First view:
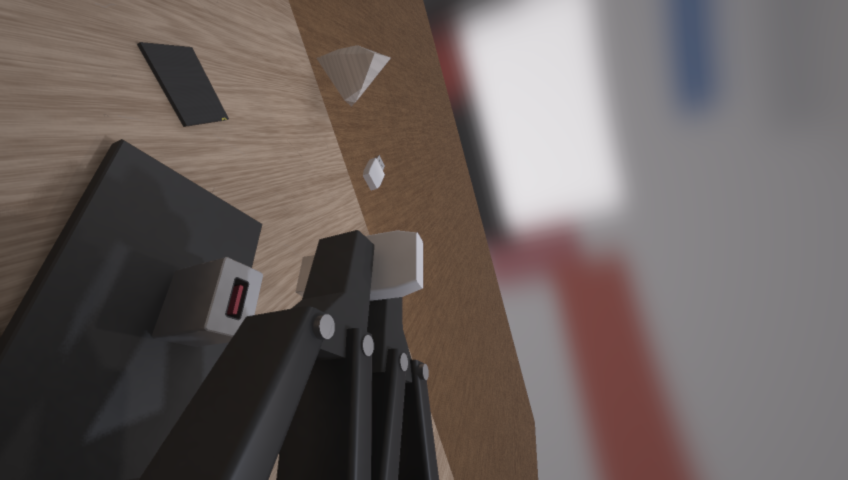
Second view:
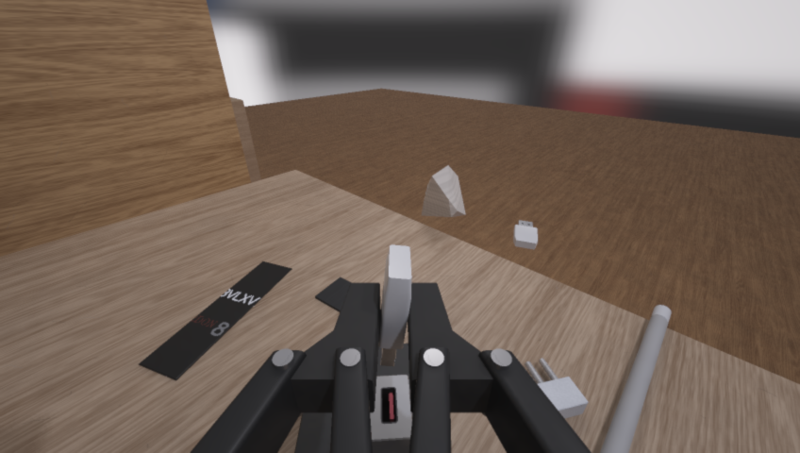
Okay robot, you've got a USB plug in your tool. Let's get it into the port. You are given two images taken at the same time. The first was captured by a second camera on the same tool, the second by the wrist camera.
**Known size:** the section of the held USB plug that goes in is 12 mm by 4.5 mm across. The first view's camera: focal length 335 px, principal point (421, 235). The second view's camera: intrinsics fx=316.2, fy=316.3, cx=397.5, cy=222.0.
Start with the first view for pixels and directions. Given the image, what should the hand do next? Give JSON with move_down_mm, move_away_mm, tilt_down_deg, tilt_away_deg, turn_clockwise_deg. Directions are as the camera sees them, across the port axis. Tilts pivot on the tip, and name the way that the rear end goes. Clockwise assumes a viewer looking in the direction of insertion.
{"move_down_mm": 2.5, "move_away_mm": -1.4, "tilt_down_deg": -3, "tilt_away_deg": -5, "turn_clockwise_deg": -3}
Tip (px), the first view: (302, 276)
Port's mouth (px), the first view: (237, 298)
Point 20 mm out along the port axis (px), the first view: (285, 288)
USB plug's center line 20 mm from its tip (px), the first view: (361, 268)
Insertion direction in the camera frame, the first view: [-0.92, 0.21, 0.33]
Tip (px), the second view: (387, 350)
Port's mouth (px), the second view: (388, 404)
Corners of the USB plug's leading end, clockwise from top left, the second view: (382, 336), (394, 337), (394, 367), (380, 366)
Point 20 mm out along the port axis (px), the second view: (388, 370)
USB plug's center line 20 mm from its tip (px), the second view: (393, 307)
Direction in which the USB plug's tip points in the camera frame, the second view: [-0.11, 0.87, 0.49]
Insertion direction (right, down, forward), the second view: [0.00, 0.87, 0.49]
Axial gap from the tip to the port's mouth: 26.1 mm
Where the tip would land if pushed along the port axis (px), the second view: (388, 396)
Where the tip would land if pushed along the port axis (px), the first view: (240, 290)
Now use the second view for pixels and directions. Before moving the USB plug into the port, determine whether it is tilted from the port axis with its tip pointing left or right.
Left
